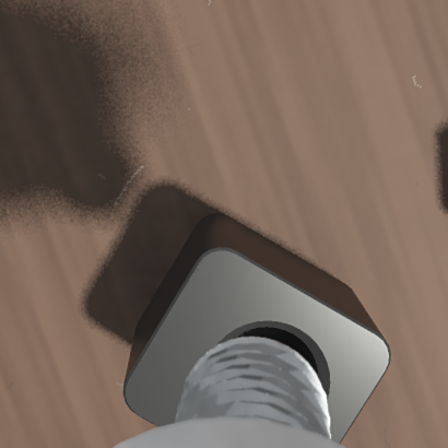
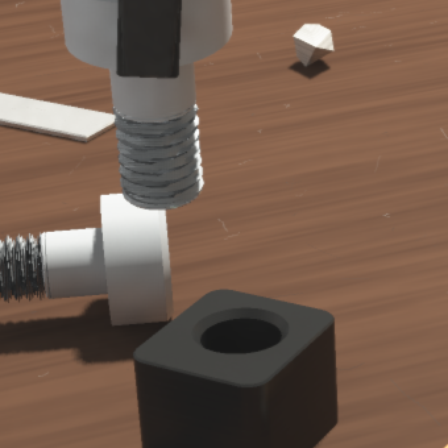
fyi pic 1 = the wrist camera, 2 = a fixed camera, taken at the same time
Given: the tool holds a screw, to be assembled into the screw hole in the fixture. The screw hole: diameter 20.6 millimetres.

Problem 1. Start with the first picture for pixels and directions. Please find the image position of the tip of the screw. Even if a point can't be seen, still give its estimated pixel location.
(254, 402)
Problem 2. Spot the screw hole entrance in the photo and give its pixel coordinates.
(266, 382)
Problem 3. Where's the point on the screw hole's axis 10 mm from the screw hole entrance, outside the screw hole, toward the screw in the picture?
(272, 406)
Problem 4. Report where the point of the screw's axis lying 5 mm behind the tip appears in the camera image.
(252, 420)
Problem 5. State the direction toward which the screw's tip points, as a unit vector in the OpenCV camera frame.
[0.12, -0.10, 0.99]
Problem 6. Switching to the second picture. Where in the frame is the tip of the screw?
(162, 191)
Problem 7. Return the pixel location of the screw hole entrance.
(240, 330)
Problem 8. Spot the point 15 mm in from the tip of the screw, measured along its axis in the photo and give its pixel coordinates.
(157, 135)
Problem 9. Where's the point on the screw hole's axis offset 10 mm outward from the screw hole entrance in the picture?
(238, 295)
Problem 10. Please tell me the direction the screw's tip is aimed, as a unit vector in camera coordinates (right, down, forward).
[0.05, 0.85, 0.53]
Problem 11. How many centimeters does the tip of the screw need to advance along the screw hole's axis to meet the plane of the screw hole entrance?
4.18 cm
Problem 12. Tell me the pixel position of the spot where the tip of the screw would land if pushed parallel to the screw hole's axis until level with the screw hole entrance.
(175, 344)
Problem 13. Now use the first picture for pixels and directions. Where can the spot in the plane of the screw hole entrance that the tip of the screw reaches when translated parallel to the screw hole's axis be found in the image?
(236, 300)
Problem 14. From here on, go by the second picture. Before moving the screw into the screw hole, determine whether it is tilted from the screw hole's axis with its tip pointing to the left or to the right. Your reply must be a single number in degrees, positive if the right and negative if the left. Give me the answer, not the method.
0
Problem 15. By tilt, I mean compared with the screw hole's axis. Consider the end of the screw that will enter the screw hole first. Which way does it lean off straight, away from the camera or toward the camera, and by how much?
Away from the camera, 6°
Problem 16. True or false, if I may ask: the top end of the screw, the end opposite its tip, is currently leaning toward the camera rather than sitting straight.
True
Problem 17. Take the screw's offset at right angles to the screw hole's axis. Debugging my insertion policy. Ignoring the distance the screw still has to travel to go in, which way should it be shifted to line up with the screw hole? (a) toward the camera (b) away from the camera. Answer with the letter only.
b
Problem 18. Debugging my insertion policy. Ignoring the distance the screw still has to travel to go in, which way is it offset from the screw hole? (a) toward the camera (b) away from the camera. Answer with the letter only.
a
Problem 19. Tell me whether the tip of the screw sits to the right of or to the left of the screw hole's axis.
left
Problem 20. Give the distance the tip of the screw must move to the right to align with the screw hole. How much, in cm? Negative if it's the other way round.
+1.65
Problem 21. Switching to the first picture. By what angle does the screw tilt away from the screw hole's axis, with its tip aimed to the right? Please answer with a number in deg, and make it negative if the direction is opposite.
+6
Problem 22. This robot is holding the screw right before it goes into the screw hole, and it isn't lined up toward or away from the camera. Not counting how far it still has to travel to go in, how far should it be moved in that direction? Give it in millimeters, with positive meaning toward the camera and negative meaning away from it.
-17.1 mm
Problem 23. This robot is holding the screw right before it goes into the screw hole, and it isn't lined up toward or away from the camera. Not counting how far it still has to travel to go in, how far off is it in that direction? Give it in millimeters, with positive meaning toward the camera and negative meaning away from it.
+17.1 mm
